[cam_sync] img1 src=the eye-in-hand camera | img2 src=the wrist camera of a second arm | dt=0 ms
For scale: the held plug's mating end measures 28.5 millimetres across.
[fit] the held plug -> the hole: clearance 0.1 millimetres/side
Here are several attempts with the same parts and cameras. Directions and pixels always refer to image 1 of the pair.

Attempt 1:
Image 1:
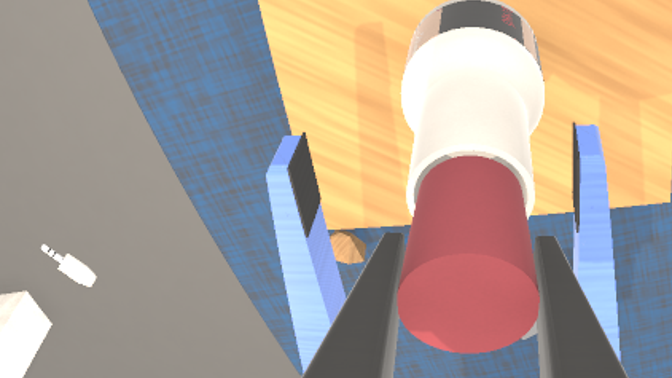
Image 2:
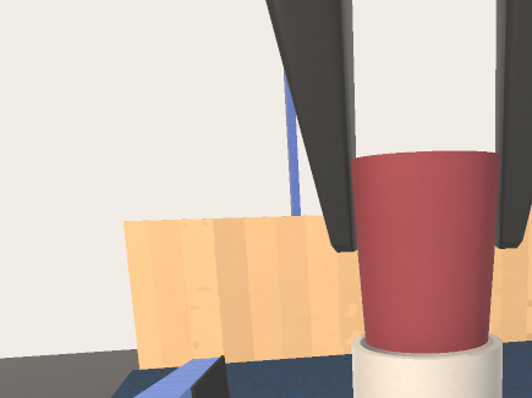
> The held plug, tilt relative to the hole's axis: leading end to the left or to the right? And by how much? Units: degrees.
0°

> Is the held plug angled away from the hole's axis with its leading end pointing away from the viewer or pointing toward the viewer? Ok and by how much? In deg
0°
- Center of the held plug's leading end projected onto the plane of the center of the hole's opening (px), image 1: (470, 198)
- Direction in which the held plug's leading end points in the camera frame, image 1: [0.00, -0.50, 0.87]
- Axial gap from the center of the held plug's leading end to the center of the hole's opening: 0 mm

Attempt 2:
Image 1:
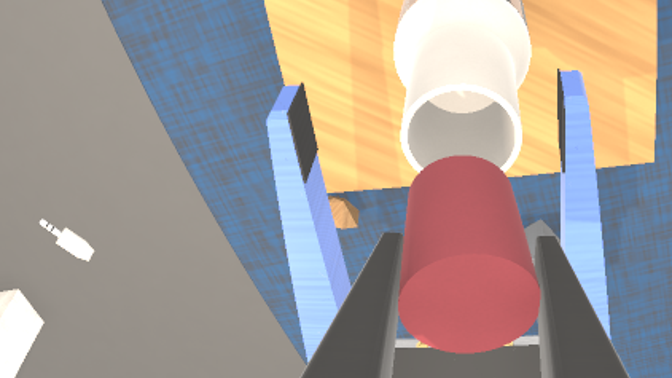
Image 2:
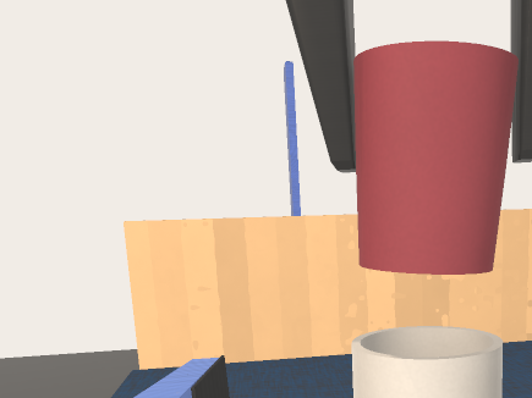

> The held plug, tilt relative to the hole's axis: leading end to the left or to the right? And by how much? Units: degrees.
Left, 3°

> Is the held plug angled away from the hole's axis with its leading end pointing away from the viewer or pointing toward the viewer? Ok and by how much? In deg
0°
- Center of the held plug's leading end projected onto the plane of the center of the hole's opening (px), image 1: (461, 161)
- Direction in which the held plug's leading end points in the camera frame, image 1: [-0.08, -0.50, 0.86]
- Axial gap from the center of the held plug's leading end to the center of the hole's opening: 17 mm
